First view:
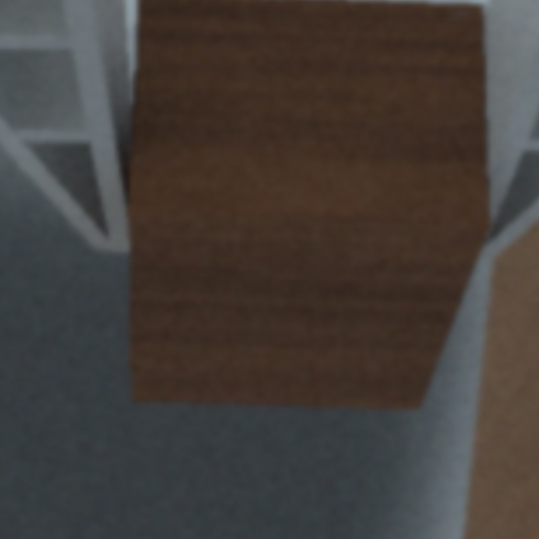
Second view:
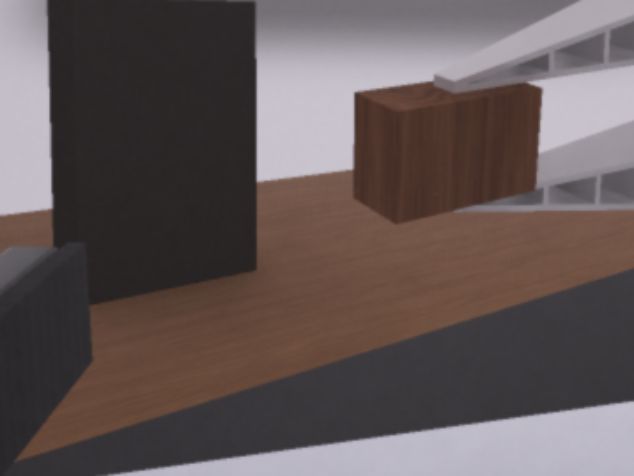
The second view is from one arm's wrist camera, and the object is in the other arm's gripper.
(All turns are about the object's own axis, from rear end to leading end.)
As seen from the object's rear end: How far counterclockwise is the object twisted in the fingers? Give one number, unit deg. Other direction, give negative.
0
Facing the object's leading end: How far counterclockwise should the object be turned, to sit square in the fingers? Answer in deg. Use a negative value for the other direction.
0
